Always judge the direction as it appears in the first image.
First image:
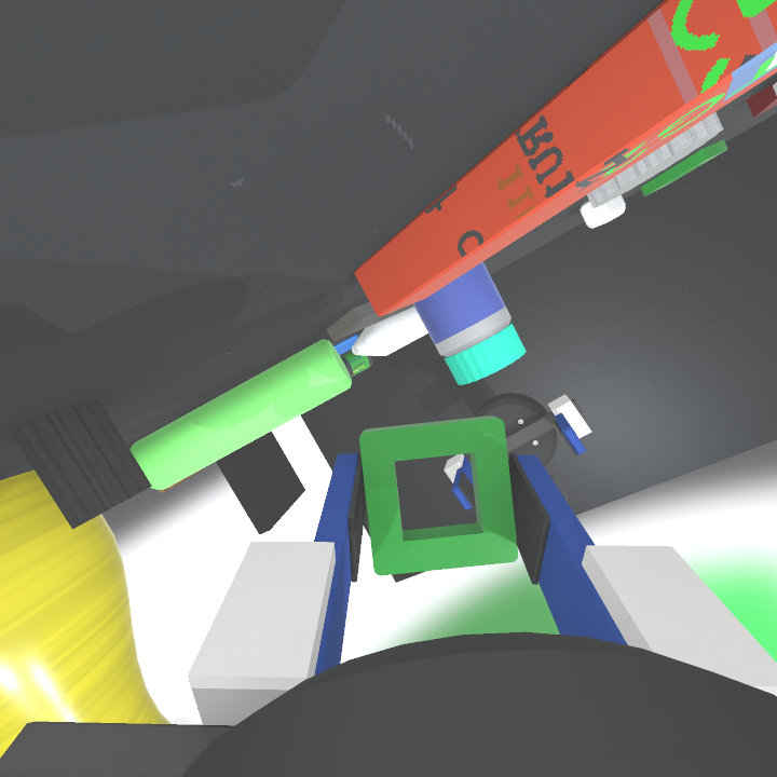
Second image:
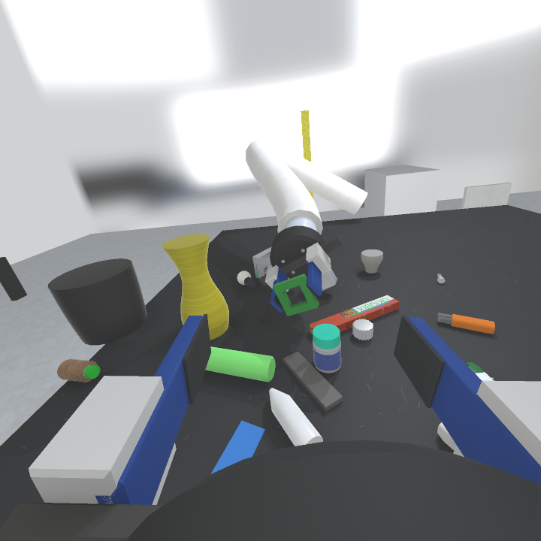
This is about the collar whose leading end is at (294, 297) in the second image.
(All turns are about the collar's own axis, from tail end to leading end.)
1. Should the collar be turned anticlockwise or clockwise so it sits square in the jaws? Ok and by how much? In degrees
clockwise, 7°
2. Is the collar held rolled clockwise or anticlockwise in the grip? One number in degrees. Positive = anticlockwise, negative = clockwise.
7
